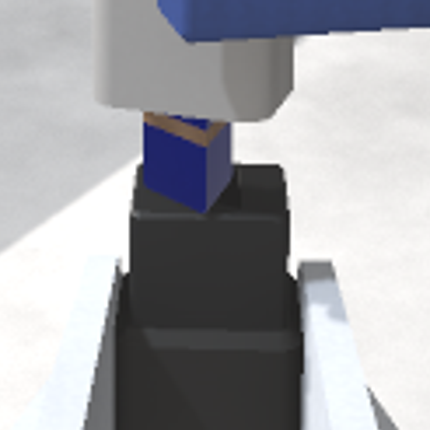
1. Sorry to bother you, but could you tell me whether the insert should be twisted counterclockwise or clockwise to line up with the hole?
Counterclockwise
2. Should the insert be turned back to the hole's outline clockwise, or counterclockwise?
counterclockwise
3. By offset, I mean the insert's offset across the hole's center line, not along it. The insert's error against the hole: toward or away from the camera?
Toward
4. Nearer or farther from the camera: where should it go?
farther
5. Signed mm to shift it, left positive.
-2 mm
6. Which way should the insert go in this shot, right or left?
It should go right.
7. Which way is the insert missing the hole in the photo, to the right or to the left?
It's missing it to the left.
